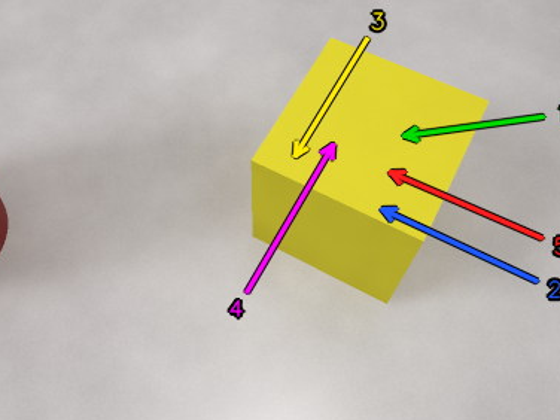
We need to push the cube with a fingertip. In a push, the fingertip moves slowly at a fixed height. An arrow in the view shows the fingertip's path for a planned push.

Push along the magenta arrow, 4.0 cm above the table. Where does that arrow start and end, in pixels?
From (247, 291) to (333, 145)

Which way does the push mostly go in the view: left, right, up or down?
up

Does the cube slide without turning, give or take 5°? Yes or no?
No
